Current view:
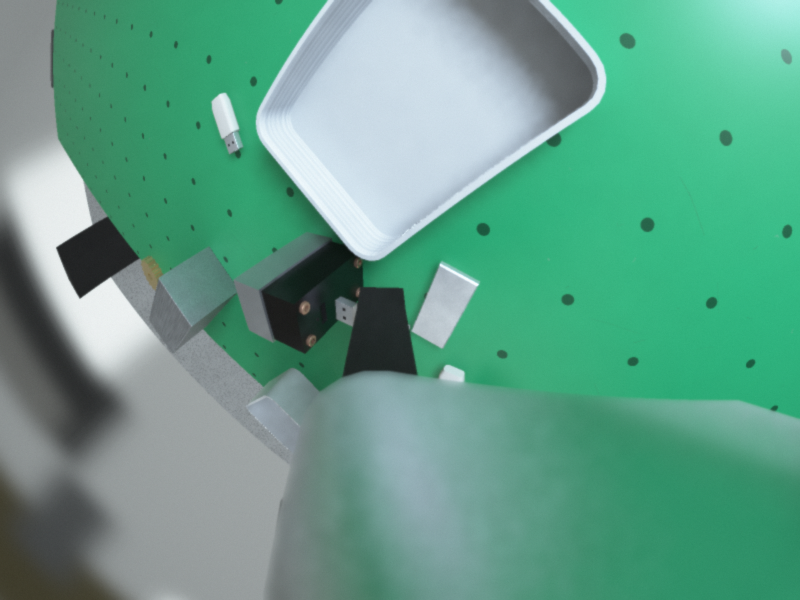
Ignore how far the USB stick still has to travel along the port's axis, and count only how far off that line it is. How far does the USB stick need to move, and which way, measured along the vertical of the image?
5 mm toward the bottom
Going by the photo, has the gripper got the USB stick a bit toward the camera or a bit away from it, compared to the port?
A bit away from the camera, 2 mm.
